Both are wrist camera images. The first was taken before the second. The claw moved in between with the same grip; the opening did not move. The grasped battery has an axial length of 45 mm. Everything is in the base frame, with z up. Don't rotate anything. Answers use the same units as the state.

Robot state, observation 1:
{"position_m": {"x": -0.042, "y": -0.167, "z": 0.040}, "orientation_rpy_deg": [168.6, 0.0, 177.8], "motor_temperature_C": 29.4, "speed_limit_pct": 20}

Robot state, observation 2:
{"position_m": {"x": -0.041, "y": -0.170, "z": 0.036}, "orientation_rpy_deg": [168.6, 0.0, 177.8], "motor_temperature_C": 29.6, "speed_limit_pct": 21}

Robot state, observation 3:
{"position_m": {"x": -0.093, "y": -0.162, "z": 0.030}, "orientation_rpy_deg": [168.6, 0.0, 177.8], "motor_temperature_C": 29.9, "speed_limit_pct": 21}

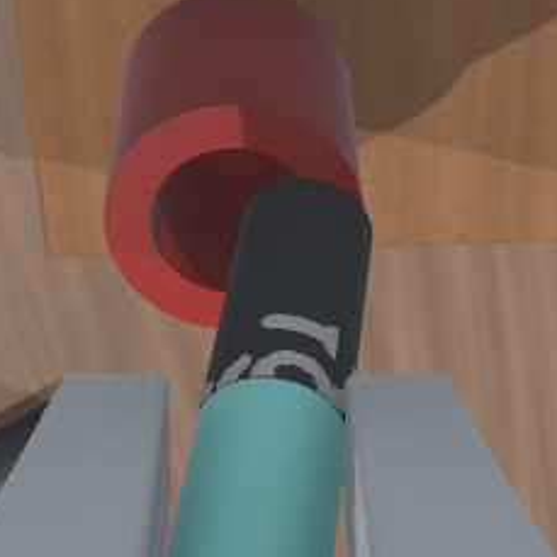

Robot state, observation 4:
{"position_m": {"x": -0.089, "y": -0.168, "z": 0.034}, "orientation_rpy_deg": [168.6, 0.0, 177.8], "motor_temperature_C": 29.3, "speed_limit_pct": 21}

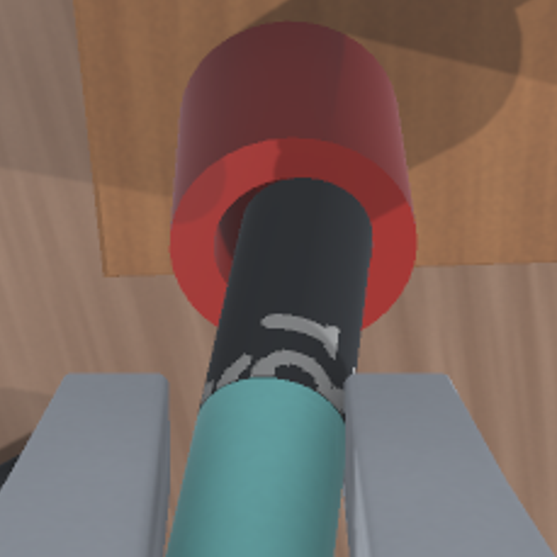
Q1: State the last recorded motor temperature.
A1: 29.3 C
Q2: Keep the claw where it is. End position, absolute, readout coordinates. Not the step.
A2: {"x": -0.089, "y": -0.168, "z": 0.034}
